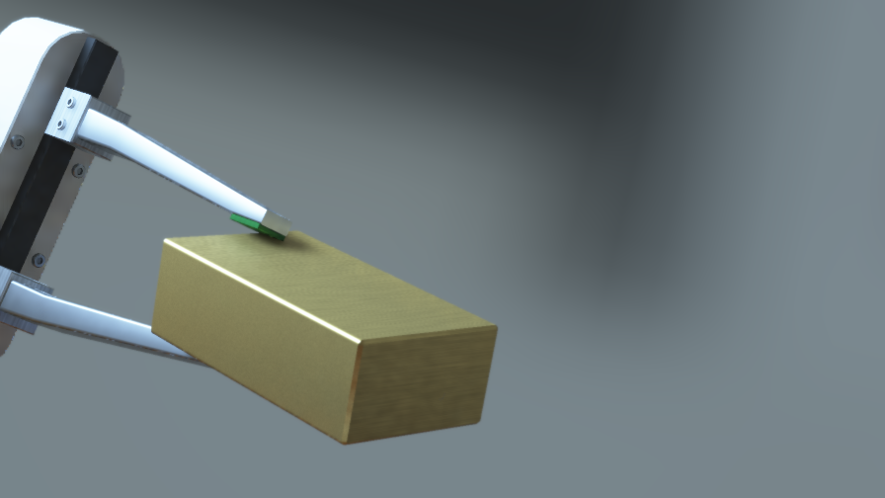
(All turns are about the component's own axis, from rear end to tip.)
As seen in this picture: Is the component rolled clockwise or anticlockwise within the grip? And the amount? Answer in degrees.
23 deg anticlockwise
